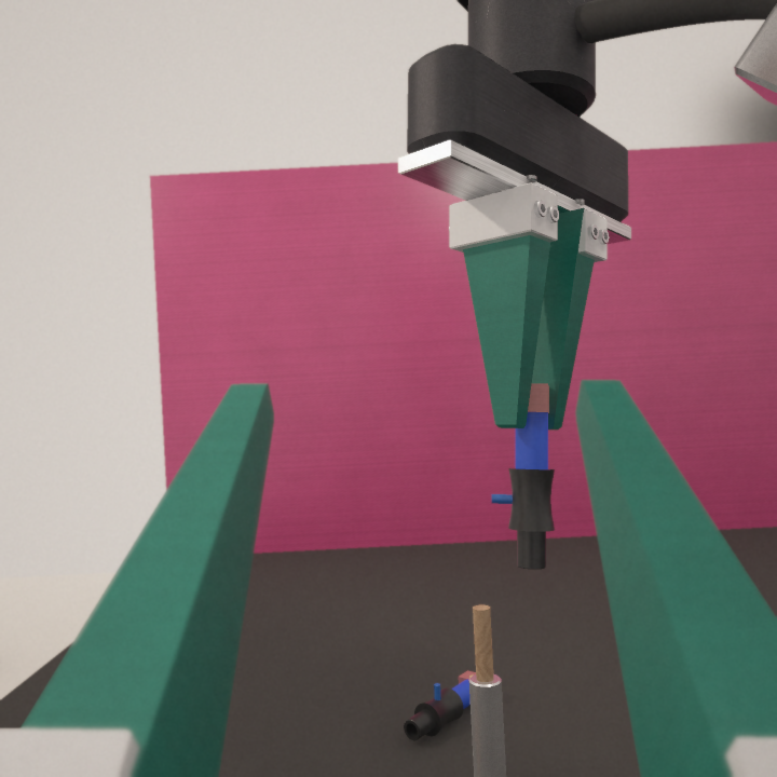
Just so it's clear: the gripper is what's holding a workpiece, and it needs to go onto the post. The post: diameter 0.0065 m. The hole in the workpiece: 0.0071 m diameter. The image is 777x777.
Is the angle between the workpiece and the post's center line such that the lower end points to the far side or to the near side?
near side

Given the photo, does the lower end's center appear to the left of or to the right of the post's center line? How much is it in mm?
19.1 mm right

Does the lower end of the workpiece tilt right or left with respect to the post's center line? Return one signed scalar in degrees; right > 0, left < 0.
-3

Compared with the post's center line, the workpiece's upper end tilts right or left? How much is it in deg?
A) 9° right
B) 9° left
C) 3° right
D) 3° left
C
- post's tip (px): x=481, y=607
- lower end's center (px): x=531, y=567
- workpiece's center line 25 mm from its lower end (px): x=531, y=499
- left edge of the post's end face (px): x=472, y=607
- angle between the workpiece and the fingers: 0°
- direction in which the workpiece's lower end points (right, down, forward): [-0.02, 1.00, -0.07]
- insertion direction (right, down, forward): [0.05, 1.00, 0.00]

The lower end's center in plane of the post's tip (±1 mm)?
no
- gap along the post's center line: 14.6 mm
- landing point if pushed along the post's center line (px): x=533, y=606
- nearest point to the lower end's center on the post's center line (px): x=479, y=568
